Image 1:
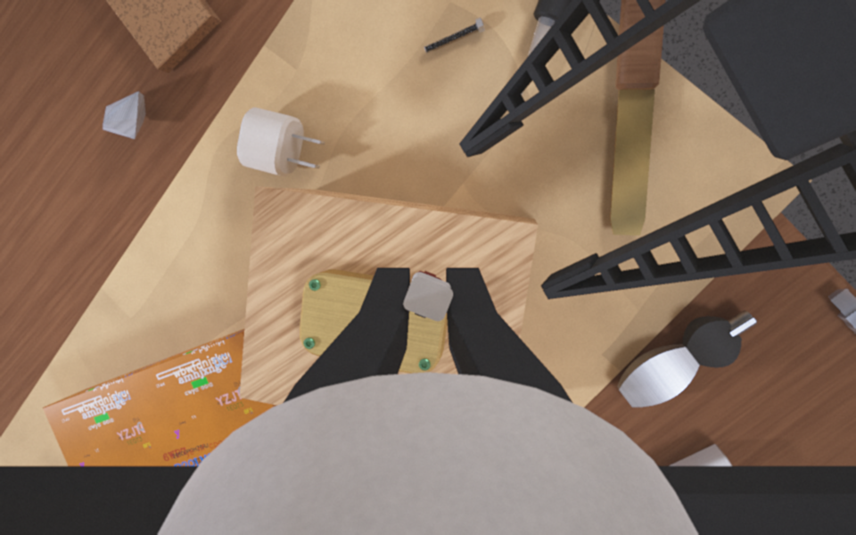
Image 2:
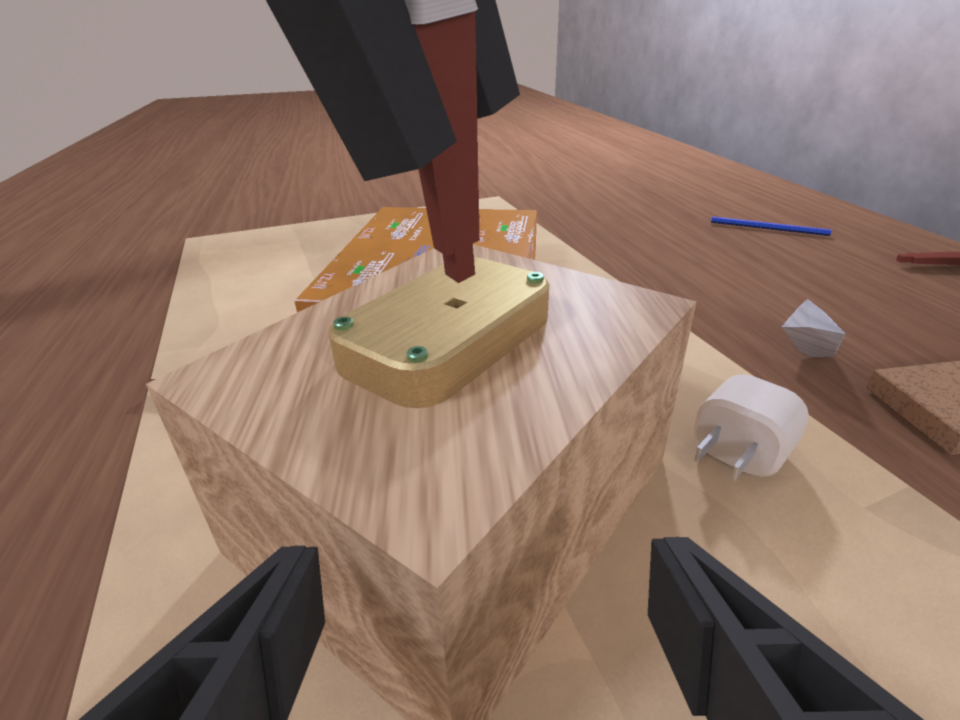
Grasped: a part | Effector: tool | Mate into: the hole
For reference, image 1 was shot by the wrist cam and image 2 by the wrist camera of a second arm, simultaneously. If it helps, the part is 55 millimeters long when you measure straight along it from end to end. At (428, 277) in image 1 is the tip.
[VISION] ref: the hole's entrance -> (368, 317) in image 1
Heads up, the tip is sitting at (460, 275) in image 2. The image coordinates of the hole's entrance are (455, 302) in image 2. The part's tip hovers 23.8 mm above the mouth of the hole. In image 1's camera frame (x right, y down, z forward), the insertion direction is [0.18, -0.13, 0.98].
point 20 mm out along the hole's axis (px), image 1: (352, 329)
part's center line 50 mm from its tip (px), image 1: (428, 296)
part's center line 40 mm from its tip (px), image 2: (434, 33)
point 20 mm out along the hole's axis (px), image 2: (451, 230)
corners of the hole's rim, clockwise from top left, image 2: (443, 303), (454, 297), (468, 301), (457, 308)
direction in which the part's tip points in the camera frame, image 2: [0.06, 0.72, 0.69]
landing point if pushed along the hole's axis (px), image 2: (465, 378)
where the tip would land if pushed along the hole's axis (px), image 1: (439, 269)
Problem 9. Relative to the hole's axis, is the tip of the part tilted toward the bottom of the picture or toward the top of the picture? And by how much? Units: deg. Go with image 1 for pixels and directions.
down, 3°
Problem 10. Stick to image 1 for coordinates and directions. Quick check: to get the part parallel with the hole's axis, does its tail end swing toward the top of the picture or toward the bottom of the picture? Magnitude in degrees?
down, 3°
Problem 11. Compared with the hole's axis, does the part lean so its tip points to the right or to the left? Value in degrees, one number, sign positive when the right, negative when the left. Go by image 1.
-10
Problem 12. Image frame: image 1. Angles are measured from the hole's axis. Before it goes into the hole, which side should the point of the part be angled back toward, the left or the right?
It should be angled back toward the right.
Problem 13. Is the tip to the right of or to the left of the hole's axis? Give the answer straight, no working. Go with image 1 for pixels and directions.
right
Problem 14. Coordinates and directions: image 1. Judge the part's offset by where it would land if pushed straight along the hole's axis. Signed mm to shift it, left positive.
29 mm
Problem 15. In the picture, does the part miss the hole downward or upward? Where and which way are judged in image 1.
It misses upward in the picture.
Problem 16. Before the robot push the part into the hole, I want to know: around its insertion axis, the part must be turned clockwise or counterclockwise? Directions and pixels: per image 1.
Counterclockwise
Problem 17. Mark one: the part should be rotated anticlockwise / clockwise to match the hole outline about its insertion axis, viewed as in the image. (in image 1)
anticlockwise
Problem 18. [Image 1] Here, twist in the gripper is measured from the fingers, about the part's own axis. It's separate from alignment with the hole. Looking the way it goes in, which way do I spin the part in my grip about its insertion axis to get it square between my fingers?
Counterclockwise
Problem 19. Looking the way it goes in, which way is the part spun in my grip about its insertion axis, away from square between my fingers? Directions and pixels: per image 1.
Clockwise
